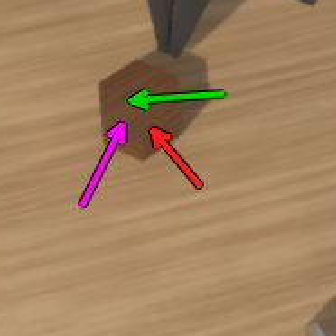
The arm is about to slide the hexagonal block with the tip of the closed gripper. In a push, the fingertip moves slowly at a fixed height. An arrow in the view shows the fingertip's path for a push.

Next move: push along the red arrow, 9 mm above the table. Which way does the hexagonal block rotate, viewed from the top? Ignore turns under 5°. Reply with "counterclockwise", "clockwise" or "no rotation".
no rotation
